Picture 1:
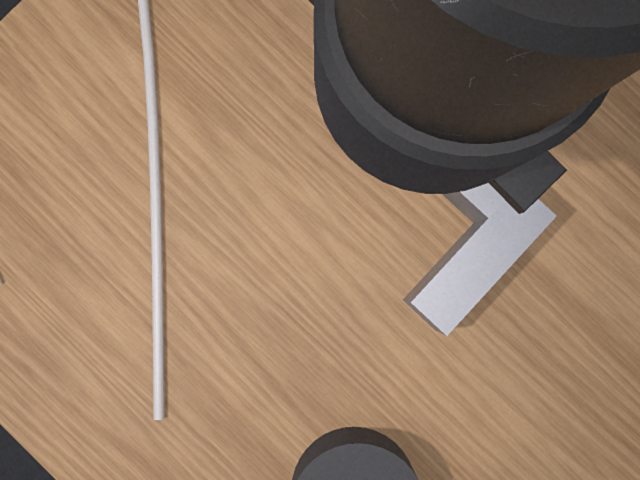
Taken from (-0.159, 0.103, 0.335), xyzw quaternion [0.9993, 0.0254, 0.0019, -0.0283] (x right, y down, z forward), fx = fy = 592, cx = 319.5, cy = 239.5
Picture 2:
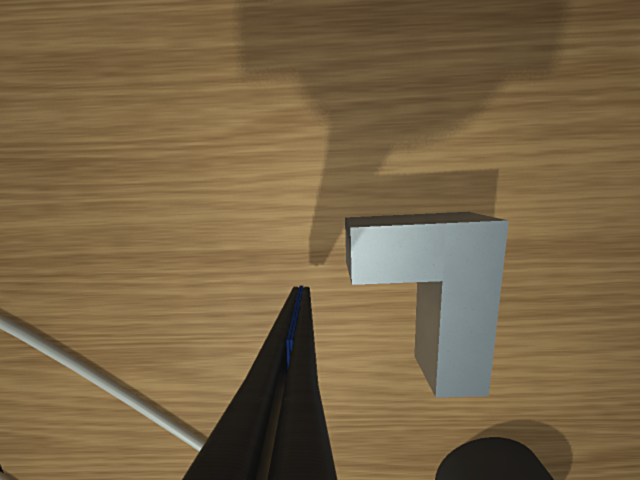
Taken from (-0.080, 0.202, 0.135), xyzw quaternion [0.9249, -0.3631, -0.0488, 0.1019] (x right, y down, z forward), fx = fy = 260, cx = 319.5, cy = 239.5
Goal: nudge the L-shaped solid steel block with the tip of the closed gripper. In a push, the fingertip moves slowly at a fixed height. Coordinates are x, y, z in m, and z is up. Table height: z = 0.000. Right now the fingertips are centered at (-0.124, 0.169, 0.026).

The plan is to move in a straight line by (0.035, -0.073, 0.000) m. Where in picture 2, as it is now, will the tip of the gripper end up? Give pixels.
(460, 358)

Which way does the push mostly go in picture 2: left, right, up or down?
right

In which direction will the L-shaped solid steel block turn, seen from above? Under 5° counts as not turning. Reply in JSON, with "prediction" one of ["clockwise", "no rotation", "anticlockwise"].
{"prediction": "anticlockwise"}
